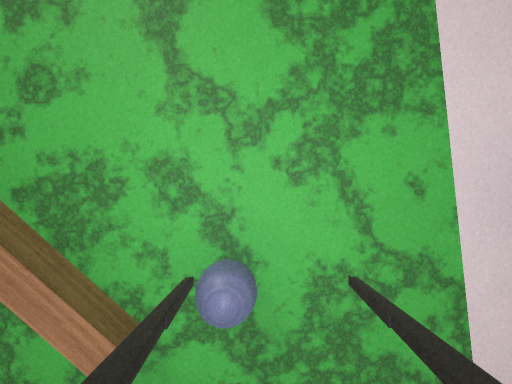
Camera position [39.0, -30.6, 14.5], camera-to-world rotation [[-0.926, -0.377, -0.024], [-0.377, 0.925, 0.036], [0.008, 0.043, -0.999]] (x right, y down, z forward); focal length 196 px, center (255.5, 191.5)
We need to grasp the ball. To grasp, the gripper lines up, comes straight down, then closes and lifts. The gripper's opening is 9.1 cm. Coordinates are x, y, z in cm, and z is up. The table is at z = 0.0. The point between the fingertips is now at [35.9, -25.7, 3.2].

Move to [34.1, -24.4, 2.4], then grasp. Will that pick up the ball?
No.

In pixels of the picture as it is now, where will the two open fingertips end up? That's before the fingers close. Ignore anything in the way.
[216, 304] and [359, 303]
